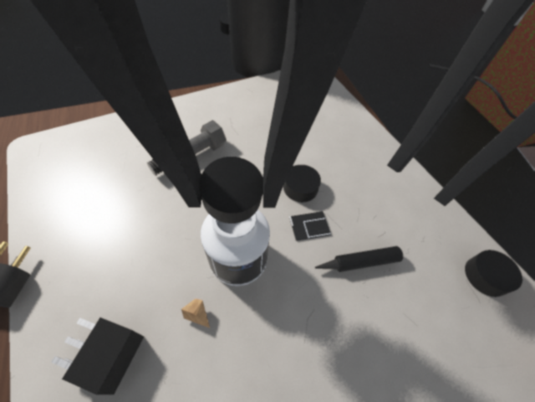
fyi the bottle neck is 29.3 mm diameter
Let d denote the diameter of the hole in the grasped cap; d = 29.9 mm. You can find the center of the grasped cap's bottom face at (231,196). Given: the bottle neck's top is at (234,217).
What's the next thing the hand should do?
Tilt the grasped cap's top 3° left and 9° to the far side, pivoting on its lower end. Then slide it straight on.
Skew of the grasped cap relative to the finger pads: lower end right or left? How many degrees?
4° left
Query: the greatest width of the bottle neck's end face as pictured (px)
44
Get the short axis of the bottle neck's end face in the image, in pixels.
37
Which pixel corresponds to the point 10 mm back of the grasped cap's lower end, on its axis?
(232,188)
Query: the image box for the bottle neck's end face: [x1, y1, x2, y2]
[212, 199, 255, 237]
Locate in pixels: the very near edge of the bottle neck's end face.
(236,236)
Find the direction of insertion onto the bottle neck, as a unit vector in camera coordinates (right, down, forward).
[-0.03, 0.54, 0.84]
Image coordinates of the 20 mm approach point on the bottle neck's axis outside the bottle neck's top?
(232,200)
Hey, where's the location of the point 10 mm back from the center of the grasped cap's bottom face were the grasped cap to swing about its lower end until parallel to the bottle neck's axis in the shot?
(230,185)
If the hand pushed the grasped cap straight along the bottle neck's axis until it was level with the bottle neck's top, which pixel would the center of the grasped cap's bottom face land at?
(234,217)
